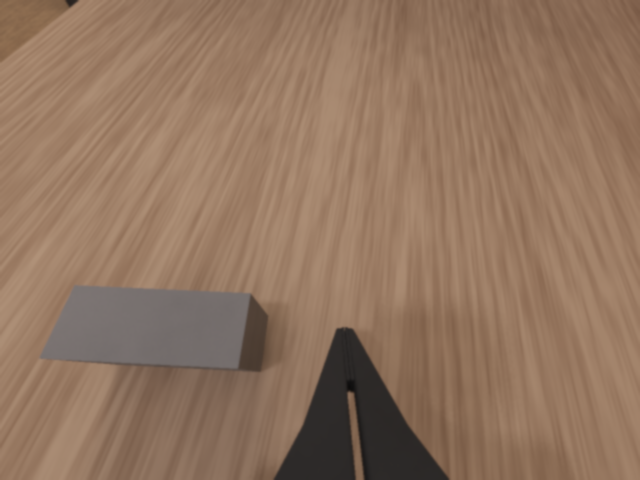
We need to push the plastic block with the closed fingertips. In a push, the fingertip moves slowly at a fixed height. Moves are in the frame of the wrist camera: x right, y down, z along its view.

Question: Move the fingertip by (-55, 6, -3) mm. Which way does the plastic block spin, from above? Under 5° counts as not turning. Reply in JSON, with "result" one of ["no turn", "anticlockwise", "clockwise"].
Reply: {"result": "clockwise"}
